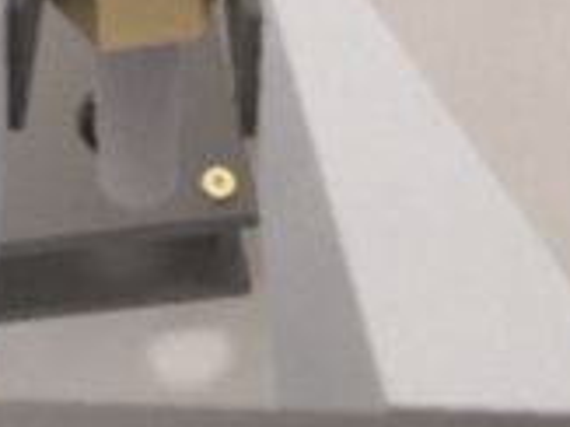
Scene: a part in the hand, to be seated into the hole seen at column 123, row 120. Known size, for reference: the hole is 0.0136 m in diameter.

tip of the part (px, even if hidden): (138, 179)
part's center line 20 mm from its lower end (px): (137, 98)
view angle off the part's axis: 32.2 degrees
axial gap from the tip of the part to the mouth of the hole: 11.3 mm
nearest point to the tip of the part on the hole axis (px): (123, 77)
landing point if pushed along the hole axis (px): (137, 220)
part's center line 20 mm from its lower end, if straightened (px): (140, 98)
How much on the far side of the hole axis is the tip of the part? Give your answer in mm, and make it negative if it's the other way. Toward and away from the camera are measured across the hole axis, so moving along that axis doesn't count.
-17.6
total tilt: 1.3 degrees
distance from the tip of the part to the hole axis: 17.8 mm
